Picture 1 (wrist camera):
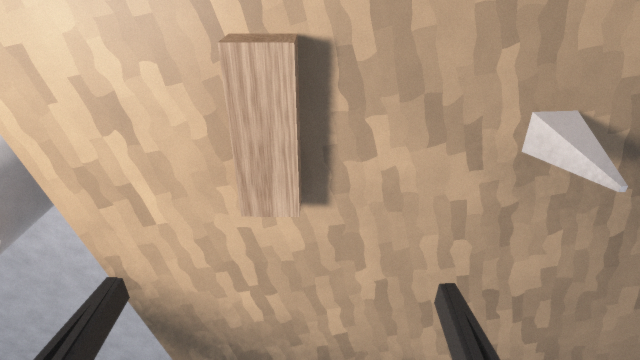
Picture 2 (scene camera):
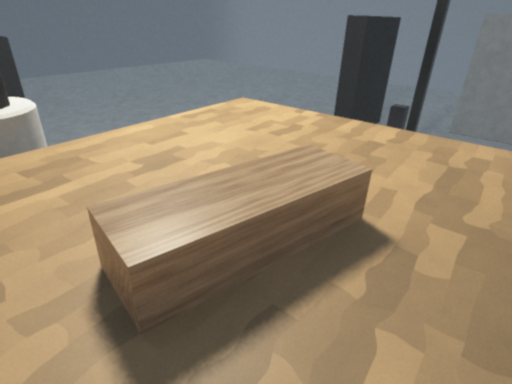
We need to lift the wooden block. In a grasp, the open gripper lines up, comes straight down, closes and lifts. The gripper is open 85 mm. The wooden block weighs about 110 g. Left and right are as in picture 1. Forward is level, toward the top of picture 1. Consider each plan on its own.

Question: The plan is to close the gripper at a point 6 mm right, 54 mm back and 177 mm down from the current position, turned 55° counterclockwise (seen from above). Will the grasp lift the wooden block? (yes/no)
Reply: no

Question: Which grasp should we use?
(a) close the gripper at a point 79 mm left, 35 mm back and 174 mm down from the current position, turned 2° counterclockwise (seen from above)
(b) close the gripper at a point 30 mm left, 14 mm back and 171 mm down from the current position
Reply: (b)

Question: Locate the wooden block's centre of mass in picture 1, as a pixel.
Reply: (267, 132)

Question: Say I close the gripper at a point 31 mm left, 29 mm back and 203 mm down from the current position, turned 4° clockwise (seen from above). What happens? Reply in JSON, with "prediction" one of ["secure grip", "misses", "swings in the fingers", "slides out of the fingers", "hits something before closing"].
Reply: {"prediction": "hits something before closing"}

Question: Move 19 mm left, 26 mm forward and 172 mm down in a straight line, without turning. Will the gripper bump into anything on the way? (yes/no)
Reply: no

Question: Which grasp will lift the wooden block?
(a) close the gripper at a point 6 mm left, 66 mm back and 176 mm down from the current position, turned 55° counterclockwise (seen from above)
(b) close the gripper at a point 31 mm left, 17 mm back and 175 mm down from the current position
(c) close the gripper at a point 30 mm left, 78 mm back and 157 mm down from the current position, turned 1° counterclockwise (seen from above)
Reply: (b)
